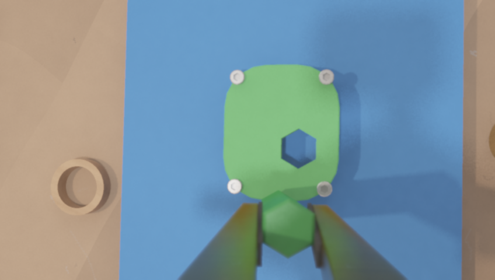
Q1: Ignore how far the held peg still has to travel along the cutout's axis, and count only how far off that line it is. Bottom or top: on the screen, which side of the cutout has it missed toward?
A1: bottom
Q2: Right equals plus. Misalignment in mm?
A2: -7.9 mm
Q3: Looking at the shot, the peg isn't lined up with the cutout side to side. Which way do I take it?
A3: Right
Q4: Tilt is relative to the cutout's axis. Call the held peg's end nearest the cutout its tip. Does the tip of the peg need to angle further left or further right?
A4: Further right
